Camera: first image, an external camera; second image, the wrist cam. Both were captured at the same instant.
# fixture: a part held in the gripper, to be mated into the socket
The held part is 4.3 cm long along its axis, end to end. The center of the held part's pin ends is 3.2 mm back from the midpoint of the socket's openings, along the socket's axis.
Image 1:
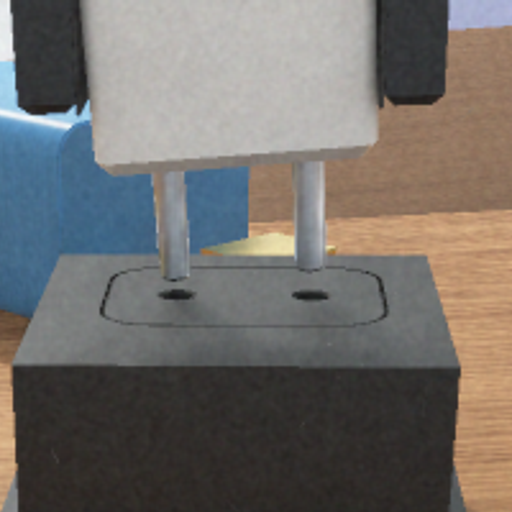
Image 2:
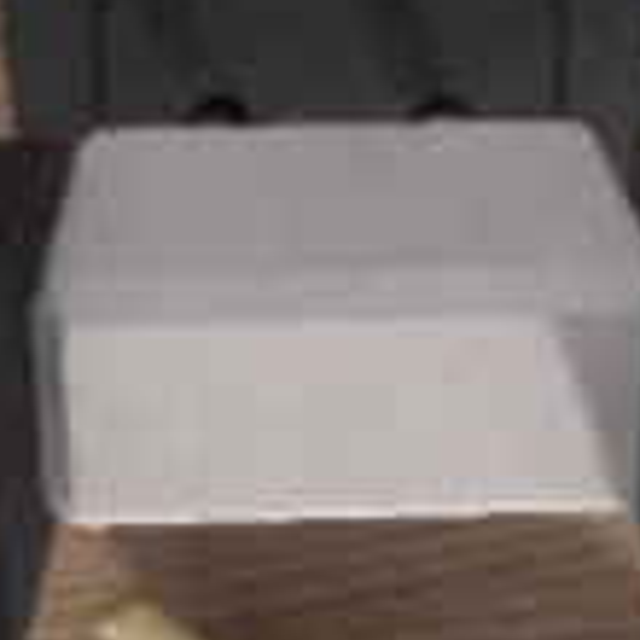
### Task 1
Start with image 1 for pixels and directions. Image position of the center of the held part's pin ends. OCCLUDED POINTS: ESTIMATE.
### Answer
(243, 272)

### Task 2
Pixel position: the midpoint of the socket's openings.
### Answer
(244, 295)

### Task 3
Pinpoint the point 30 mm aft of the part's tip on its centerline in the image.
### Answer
(230, 46)

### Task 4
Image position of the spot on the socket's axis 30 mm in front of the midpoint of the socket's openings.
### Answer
(248, 69)

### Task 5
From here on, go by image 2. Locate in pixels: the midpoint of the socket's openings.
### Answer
(329, 123)

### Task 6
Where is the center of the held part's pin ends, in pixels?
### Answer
(330, 137)

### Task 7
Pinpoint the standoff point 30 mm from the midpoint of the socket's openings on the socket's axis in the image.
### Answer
(315, 312)

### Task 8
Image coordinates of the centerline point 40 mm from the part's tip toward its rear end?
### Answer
(355, 388)

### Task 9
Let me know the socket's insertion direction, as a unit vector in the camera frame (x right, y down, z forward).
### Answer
[0.02, -0.39, 0.92]

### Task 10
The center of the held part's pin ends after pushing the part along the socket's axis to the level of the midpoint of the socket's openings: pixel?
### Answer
(331, 121)

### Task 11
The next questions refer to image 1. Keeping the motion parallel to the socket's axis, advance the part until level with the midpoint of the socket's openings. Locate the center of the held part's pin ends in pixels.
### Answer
(242, 295)

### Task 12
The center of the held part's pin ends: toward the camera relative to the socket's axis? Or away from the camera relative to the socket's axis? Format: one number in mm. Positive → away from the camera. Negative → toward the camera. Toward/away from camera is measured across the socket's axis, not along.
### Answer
-0.2

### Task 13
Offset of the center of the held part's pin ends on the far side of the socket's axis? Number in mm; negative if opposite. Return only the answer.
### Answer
-0.2

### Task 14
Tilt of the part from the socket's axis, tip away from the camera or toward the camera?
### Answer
away

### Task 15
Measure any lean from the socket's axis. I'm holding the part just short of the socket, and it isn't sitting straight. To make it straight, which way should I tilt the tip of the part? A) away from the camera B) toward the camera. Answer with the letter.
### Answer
B

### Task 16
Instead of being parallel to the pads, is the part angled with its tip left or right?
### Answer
right

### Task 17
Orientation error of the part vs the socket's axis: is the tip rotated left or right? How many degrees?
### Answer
right, 4.1 degrees

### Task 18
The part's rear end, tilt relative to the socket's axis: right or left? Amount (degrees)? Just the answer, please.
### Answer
left, 4.1 degrees
